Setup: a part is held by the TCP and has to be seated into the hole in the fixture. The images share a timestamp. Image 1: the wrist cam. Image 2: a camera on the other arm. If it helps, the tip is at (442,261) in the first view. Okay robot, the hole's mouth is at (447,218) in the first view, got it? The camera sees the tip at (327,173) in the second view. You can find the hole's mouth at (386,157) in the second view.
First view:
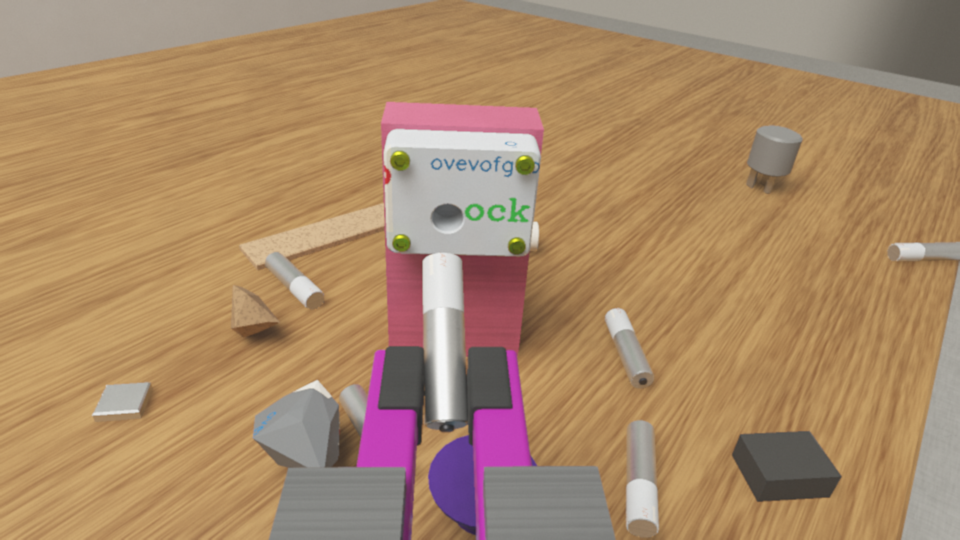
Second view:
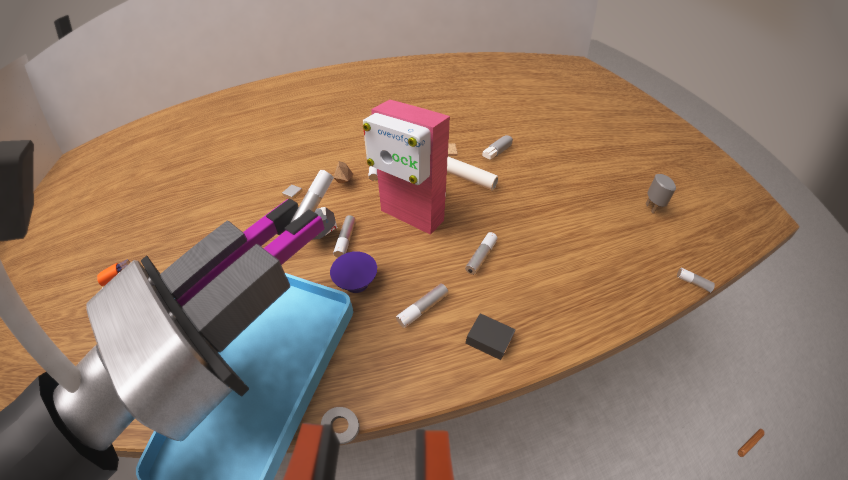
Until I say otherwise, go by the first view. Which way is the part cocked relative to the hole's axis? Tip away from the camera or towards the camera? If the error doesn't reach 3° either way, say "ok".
Towards

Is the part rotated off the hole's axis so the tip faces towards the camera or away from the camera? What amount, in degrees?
Towards, 30°

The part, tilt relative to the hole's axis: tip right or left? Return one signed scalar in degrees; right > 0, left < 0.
-2

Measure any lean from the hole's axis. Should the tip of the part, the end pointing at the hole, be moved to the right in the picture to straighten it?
Yes

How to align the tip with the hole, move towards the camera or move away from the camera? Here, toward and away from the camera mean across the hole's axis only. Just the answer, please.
Away

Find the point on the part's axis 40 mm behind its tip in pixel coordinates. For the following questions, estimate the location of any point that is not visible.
(446,409)

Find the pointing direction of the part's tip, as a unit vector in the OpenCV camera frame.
[-0.05, -0.89, 0.45]

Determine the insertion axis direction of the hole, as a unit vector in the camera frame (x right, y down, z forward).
[-0.04, -0.55, 0.83]

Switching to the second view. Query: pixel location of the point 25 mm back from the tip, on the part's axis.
(307,207)

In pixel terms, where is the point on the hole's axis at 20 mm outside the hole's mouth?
(368,169)

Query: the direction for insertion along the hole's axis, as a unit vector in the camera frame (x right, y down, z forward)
[0.56, -0.60, 0.57]

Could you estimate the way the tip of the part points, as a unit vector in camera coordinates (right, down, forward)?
[0.45, -0.88, 0.15]

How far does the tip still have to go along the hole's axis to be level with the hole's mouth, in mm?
56.5 mm

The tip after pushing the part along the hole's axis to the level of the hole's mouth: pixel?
(383,136)

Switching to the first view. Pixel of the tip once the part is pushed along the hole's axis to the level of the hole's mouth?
(444,172)

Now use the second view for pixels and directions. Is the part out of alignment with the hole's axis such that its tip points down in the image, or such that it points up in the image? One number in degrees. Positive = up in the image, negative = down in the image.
24
